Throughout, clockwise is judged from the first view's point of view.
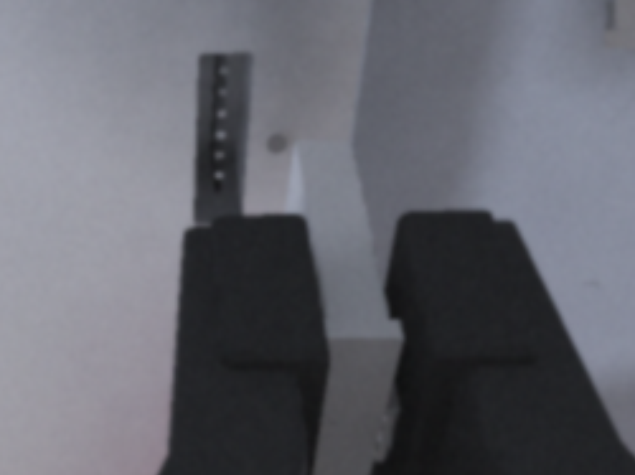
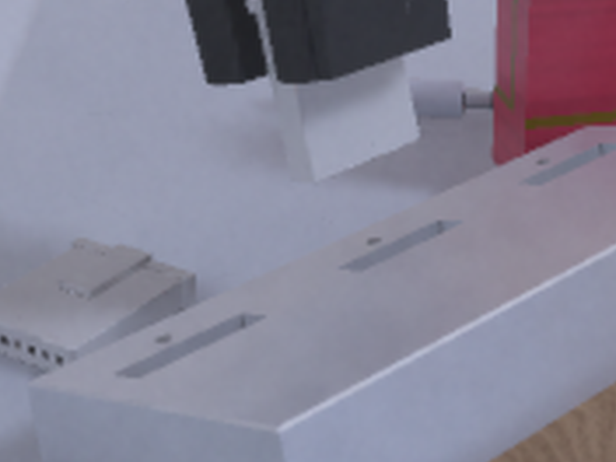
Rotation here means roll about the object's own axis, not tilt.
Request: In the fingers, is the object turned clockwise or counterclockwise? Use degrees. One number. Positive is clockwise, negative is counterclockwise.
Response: 2

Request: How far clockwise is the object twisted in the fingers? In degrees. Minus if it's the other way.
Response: 2
